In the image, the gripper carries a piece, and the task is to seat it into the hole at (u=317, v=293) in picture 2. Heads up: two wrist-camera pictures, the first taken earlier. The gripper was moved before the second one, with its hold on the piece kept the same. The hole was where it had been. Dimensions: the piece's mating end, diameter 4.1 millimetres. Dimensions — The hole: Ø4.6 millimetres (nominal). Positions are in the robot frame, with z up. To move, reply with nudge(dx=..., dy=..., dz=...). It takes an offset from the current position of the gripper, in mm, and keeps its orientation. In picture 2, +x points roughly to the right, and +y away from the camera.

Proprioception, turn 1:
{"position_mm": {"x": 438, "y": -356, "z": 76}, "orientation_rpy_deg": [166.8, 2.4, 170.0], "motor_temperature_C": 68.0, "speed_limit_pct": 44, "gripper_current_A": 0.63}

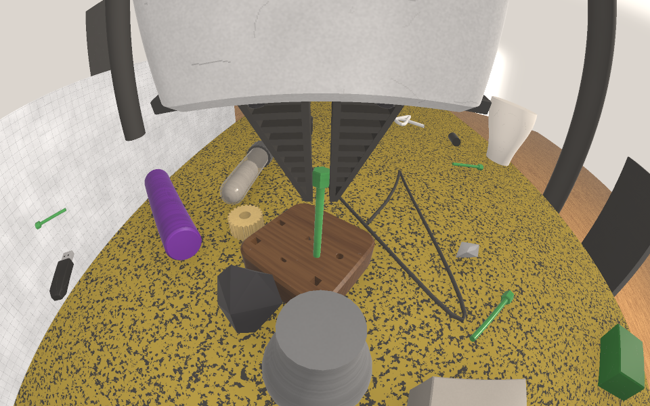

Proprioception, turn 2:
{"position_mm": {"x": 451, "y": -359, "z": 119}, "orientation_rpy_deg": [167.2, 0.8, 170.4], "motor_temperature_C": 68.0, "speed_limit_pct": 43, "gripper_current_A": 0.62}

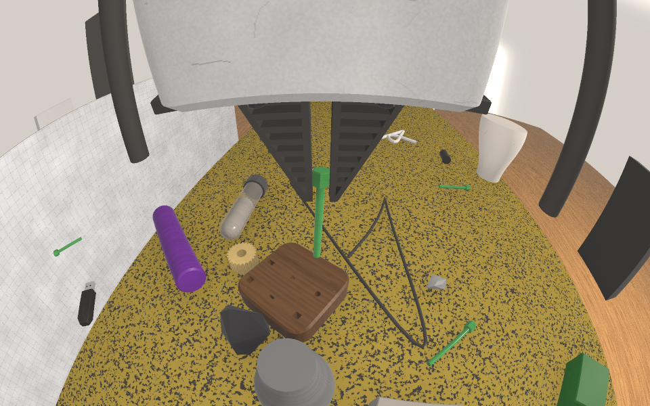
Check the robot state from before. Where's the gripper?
{"x": 451, "y": -359, "z": 119}

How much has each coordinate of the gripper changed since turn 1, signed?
{"x": 13, "y": -3, "z": 43}
